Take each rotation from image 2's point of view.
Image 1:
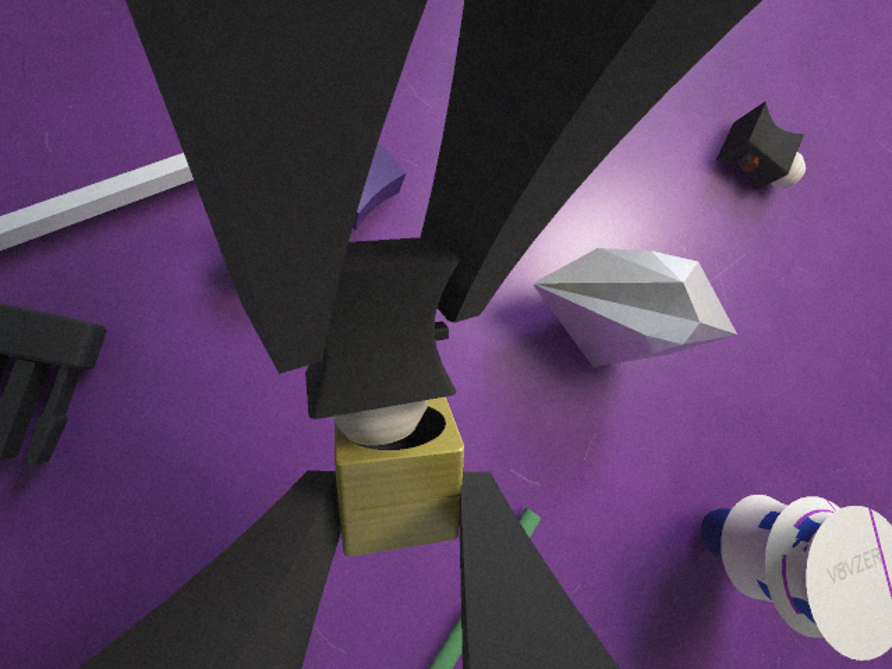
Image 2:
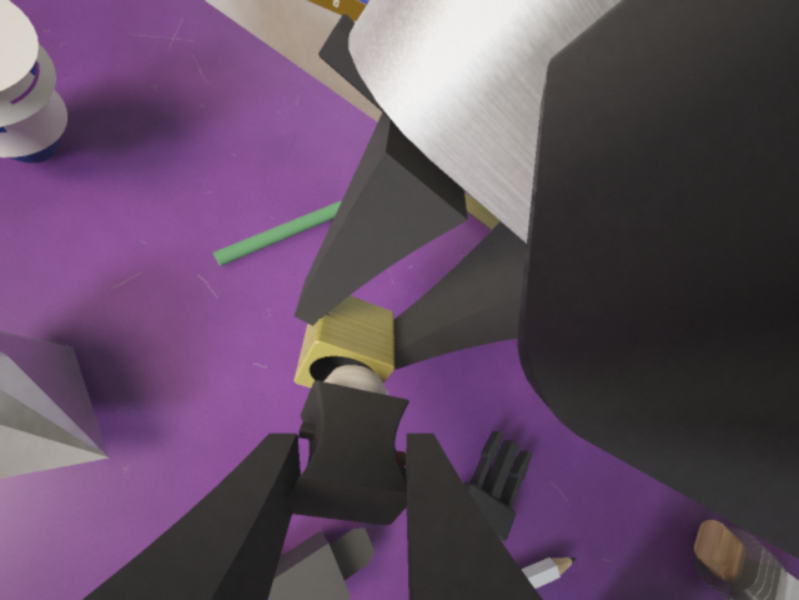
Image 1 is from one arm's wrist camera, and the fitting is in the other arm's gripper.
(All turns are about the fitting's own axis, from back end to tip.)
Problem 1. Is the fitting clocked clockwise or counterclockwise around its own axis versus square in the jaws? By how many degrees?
clockwise, 21°
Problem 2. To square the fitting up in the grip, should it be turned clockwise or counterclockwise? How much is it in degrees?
counterclockwise, 21°
